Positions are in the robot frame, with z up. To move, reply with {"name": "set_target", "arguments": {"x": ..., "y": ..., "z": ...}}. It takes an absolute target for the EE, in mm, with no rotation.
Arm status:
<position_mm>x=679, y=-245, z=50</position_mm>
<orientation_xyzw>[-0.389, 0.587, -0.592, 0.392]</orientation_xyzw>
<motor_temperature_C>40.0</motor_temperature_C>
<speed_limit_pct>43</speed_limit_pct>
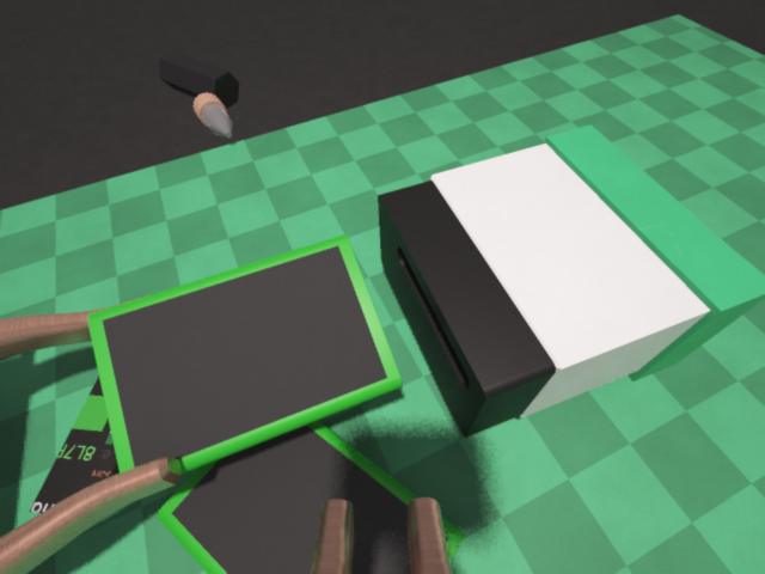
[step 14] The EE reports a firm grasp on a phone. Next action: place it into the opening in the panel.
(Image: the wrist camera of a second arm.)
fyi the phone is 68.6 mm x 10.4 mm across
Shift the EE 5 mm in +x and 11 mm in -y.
{"name": "set_target", "arguments": {"x": 684, "y": -256, "z": 50}}
